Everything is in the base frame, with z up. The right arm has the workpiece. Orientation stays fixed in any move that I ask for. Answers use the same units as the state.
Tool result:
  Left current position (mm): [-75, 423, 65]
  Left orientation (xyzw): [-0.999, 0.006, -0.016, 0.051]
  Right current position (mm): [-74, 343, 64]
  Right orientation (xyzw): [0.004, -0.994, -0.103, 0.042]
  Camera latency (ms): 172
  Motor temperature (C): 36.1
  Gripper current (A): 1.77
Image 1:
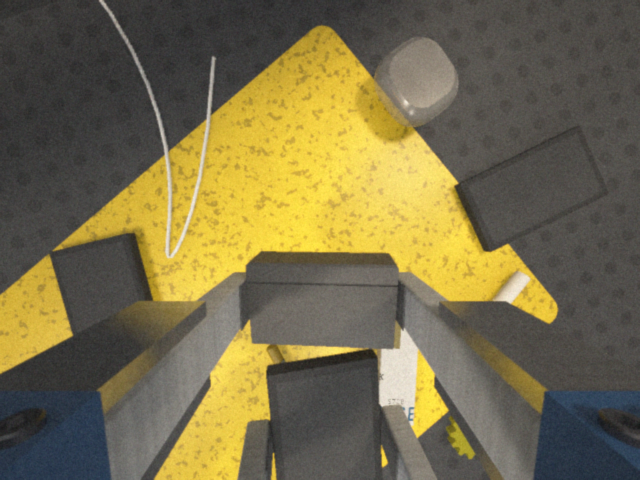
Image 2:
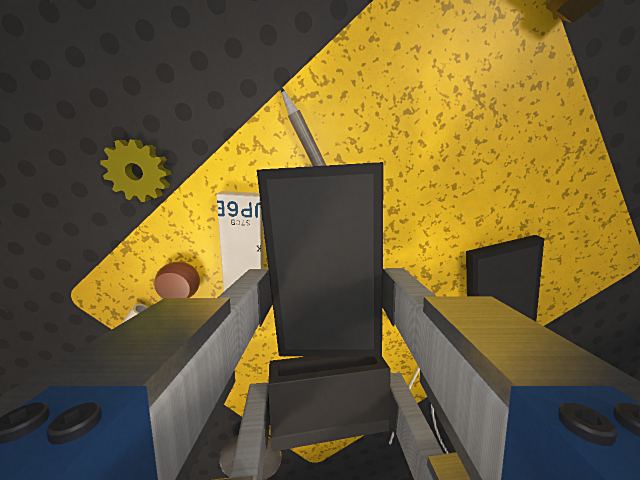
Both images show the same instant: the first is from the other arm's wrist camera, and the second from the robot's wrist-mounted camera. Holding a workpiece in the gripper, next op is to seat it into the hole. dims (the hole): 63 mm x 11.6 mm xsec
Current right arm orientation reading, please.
[0.004, -0.994, -0.103, 0.042]
